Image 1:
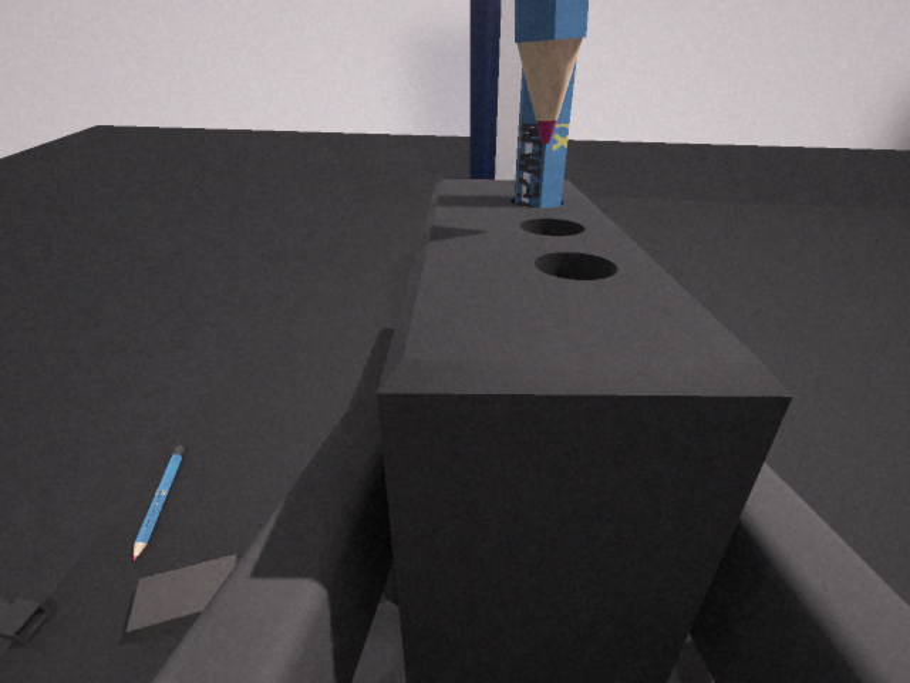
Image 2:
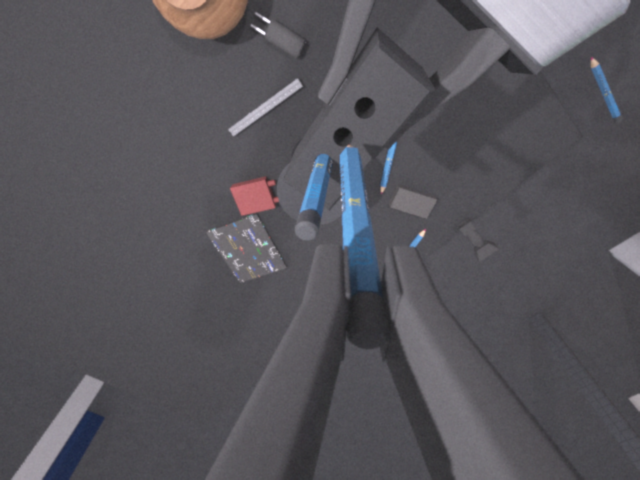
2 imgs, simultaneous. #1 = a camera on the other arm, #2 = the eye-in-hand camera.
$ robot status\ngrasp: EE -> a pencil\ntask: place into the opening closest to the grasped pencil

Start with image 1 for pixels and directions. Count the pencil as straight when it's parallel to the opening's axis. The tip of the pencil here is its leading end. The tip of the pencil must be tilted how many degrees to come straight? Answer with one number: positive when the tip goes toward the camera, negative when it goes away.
+4°

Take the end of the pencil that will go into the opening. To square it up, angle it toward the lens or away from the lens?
Toward the lens

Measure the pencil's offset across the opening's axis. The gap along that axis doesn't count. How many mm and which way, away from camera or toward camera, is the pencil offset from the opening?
3.1 mm toward the camera.

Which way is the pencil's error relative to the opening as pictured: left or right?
Left

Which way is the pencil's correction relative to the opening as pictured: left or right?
Right

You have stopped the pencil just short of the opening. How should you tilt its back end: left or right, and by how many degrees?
Right, 3°

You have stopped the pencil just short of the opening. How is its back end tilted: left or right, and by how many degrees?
Left, 3°
